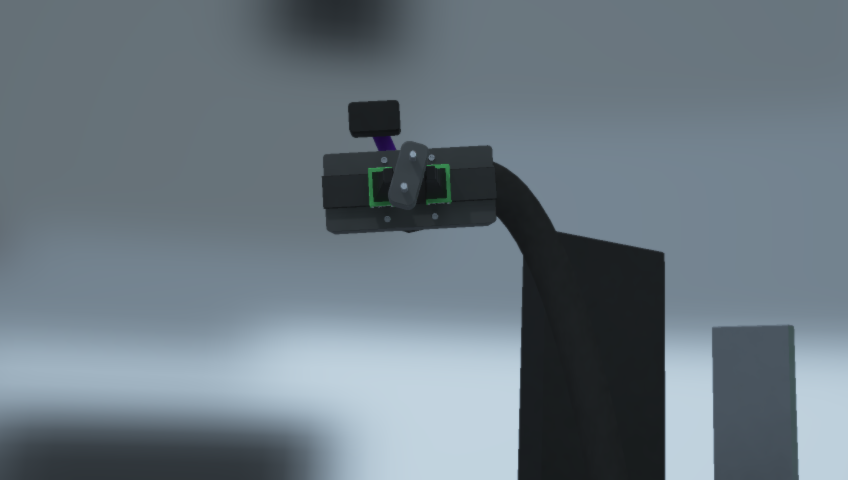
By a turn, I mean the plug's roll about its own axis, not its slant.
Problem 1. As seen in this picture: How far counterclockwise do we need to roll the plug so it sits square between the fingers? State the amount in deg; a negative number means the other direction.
+19
